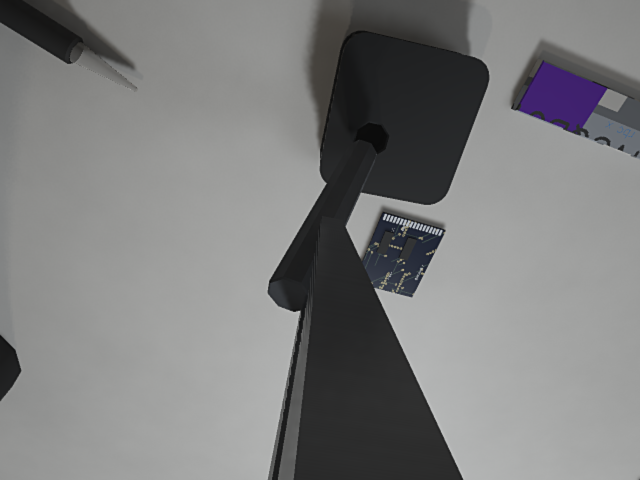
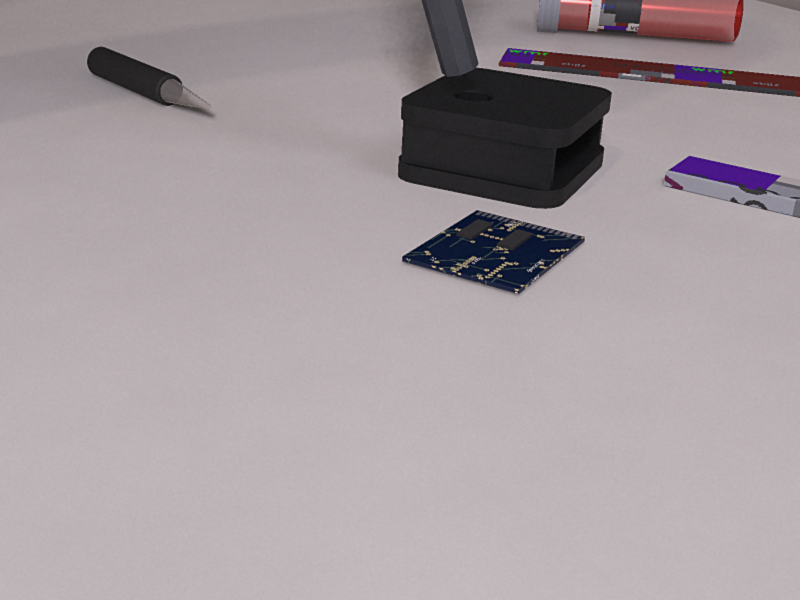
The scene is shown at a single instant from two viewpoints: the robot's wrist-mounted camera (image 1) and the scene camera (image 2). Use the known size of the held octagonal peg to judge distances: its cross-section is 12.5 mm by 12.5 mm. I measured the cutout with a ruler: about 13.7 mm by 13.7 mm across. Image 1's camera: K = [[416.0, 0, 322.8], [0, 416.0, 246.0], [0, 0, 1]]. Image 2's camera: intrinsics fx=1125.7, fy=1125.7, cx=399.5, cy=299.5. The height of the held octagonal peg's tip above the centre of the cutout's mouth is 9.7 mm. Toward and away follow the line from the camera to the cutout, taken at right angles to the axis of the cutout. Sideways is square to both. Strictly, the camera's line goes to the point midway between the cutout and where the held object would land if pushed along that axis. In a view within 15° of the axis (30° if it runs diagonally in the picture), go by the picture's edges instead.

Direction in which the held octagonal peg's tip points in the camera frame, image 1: [0.30, -0.60, 0.74]
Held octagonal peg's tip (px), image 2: (460, 69)
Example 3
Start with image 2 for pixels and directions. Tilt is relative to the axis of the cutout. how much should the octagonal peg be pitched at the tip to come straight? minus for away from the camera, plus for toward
+7.0°
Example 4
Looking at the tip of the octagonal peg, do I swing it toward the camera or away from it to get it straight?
Toward
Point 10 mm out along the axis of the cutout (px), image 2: (475, 68)
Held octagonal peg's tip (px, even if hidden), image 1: (362, 153)
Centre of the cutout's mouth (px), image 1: (371, 139)
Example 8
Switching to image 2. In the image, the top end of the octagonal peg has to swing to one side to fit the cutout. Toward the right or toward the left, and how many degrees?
Toward the right, 18.6°
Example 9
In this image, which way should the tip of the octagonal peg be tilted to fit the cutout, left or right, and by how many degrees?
Left, 18.6 degrees
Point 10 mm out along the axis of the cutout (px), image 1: (373, 145)
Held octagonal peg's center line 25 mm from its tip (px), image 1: (347, 182)
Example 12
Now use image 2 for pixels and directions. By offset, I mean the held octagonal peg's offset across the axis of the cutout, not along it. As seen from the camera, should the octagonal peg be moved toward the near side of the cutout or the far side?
far
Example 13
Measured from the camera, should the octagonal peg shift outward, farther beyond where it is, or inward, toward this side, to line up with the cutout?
Outward
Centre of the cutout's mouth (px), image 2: (473, 95)
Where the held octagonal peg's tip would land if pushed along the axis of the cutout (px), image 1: (360, 147)
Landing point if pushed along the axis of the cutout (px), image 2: (458, 96)
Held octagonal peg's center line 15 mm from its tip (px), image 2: (449, 30)
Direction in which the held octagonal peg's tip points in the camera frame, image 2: [0.28, 0.82, 0.49]
